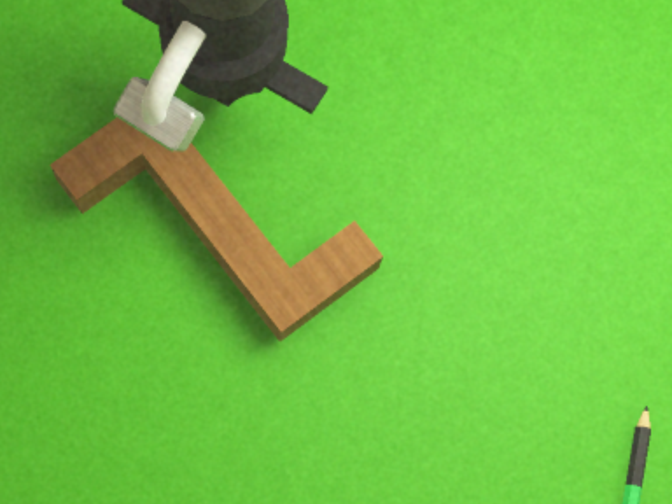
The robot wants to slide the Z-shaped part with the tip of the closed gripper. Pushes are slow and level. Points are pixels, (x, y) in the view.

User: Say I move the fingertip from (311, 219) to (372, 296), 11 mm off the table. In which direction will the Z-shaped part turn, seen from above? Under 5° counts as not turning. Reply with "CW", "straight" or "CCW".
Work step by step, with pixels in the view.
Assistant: In the view, it goes mostly down.
The center of mass is at (215, 217).
The push's line passes right of the center of mass.
Pushing down, right of the center of mass, turns it clockwise.
Answer: CW
